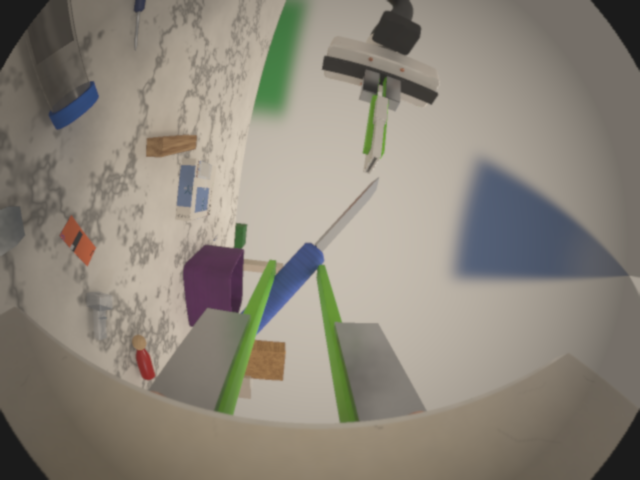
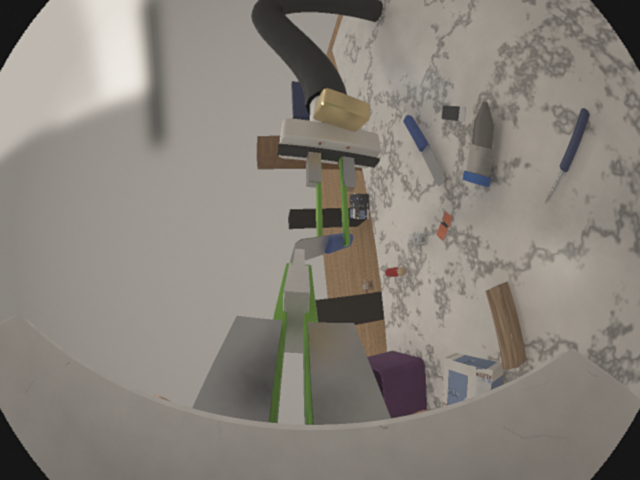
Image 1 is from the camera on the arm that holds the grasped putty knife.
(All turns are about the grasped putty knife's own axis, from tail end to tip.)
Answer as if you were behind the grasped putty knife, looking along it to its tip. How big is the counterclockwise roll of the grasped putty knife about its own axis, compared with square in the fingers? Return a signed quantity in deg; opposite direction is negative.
+15
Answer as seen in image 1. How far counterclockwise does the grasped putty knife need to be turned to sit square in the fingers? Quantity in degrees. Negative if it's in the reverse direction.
-15
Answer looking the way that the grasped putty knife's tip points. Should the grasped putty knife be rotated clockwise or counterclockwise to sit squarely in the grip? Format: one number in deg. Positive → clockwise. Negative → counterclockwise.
+15
